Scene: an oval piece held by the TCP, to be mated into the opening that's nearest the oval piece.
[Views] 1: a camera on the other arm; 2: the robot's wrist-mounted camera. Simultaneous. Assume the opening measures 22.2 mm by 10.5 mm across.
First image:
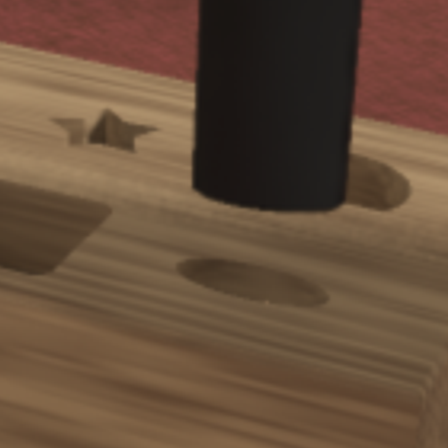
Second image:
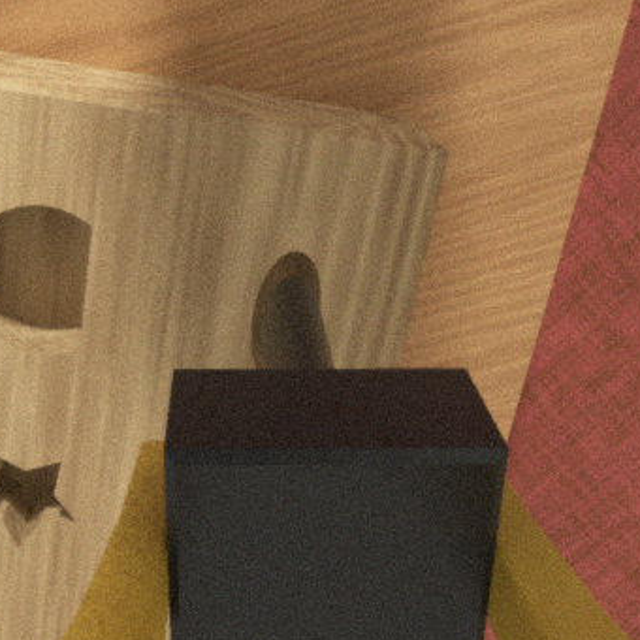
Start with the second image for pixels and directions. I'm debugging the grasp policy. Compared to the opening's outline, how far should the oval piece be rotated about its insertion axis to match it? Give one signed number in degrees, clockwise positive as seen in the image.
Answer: 9°
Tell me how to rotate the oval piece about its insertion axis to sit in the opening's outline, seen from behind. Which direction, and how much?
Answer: Clockwise, 9 degrees
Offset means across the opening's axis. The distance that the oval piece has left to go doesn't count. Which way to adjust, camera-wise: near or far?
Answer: Far.
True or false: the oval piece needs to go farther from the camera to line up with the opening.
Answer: True
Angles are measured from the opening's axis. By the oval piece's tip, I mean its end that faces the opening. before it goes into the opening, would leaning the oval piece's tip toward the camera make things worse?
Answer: yes
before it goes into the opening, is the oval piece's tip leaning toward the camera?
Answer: yes
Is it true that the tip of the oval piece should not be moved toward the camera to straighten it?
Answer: Yes
